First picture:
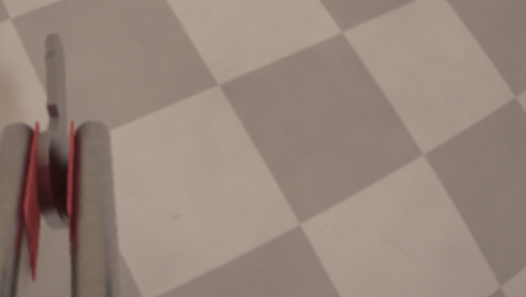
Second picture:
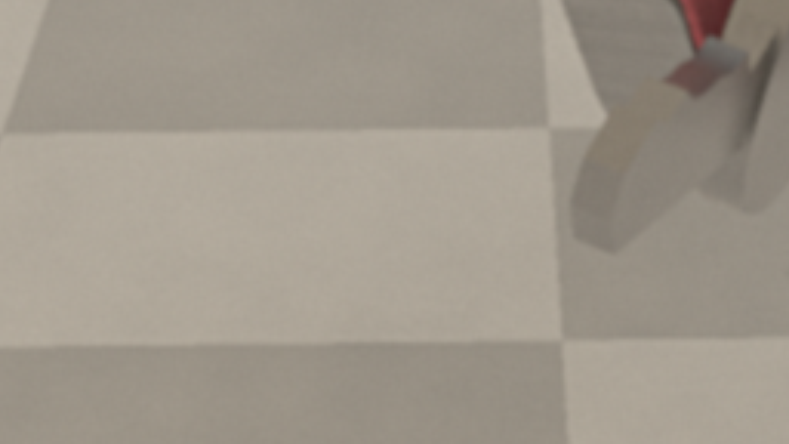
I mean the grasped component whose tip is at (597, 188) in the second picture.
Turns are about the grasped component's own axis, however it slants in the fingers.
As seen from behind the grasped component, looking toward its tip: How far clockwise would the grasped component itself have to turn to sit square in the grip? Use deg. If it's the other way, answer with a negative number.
15
